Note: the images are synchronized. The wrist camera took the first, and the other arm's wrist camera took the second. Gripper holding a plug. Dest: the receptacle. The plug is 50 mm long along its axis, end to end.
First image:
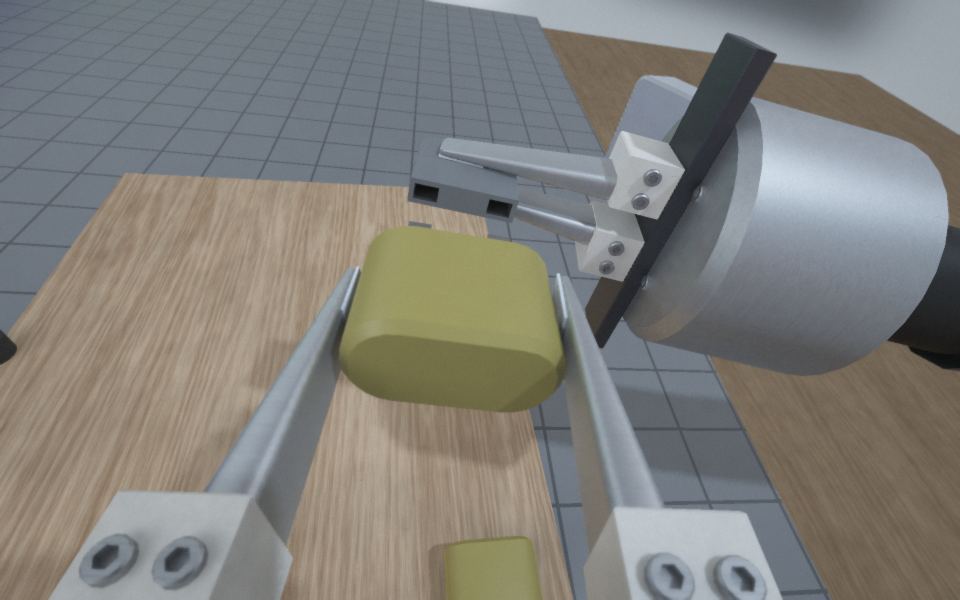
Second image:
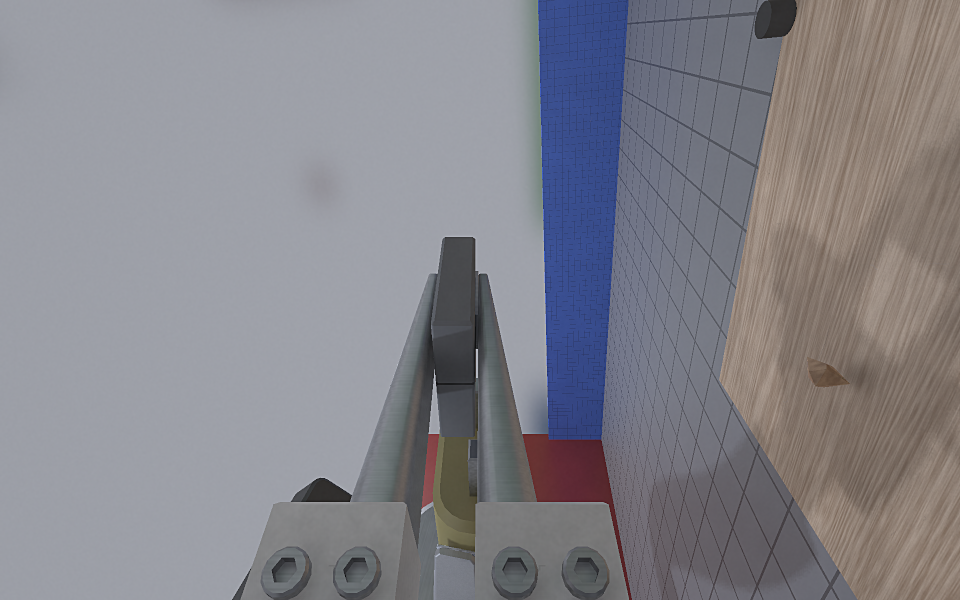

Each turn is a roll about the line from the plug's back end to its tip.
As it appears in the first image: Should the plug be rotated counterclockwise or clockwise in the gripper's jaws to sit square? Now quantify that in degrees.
10° counterclockwise
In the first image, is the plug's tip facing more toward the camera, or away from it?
away
